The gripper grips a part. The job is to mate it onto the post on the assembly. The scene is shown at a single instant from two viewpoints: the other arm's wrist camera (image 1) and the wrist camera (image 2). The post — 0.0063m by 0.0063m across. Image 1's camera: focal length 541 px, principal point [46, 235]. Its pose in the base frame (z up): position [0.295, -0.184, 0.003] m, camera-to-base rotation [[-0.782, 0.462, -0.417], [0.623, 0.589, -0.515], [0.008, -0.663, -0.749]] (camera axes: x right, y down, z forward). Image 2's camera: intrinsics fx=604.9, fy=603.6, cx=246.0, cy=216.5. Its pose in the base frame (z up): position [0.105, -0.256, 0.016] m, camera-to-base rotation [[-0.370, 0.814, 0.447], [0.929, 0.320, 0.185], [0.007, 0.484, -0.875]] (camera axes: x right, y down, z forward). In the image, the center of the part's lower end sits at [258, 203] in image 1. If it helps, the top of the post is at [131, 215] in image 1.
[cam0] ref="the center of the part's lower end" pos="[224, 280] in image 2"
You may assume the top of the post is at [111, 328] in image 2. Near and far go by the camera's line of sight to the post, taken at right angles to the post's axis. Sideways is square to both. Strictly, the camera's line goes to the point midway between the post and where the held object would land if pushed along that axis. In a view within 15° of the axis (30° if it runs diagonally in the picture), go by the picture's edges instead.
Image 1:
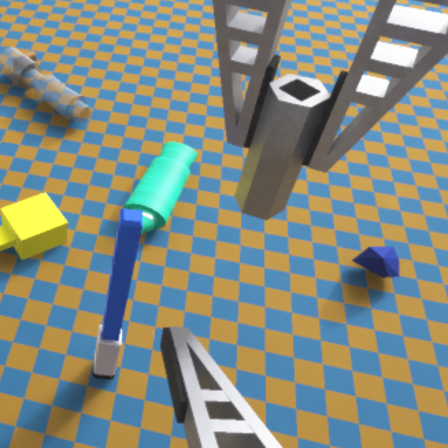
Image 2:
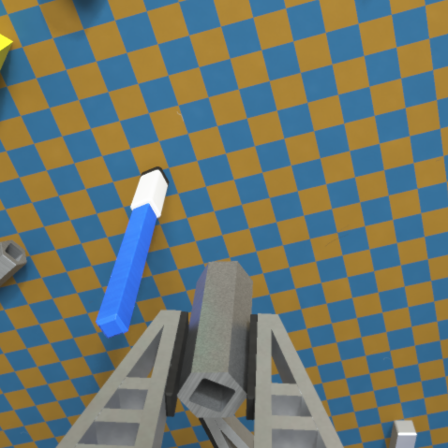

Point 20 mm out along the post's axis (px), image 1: [141, 160]
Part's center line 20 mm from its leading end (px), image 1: [279, 146]
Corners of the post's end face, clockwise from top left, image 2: [97, 324], [115, 318], [125, 332], [107, 339]
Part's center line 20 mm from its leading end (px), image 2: [218, 337]
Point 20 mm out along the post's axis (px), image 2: [94, 385]
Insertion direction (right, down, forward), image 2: [-0.01, -0.48, 0.88]
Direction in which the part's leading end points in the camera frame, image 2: [0.03, -0.50, 0.87]
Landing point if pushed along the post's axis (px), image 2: [225, 271]
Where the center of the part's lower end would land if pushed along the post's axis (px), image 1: [254, 214]
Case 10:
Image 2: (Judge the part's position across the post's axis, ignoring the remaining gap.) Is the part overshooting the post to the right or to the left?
right
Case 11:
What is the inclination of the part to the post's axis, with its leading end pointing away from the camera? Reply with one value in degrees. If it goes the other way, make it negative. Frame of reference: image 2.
-1
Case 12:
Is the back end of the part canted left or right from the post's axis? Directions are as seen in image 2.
Left
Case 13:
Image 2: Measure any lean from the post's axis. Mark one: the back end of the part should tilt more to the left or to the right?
right
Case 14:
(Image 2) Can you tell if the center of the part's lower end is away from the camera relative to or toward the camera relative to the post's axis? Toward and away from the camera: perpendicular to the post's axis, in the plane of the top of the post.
Toward
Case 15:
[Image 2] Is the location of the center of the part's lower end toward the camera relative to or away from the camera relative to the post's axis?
Toward
